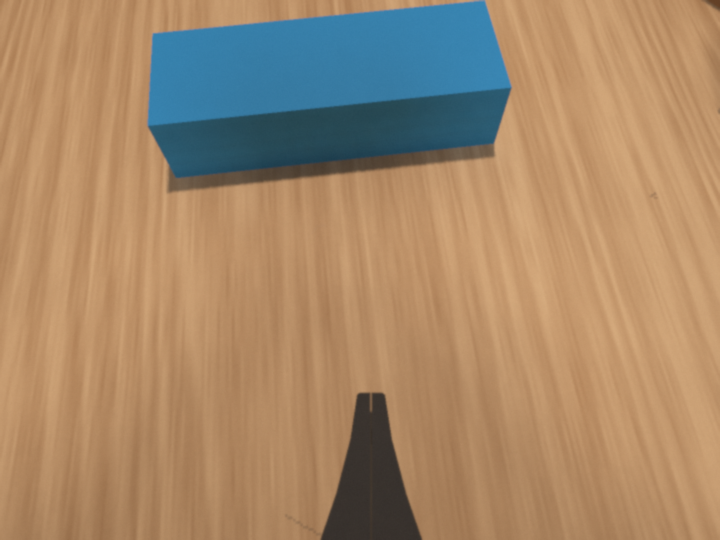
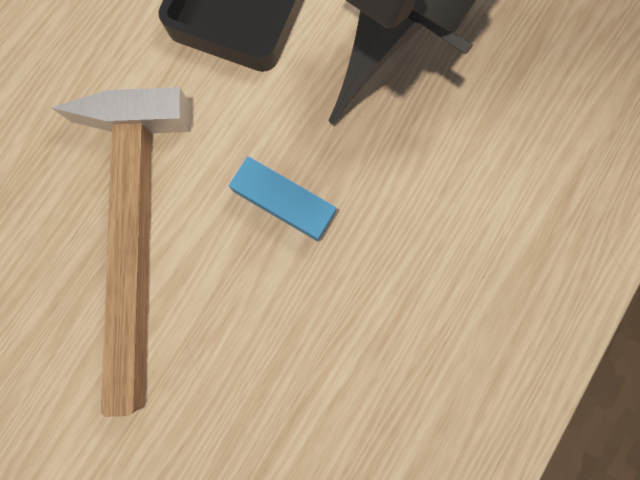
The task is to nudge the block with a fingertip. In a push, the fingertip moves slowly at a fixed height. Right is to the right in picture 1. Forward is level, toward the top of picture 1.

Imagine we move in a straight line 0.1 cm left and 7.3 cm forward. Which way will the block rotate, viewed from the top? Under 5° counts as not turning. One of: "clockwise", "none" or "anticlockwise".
anticlockwise
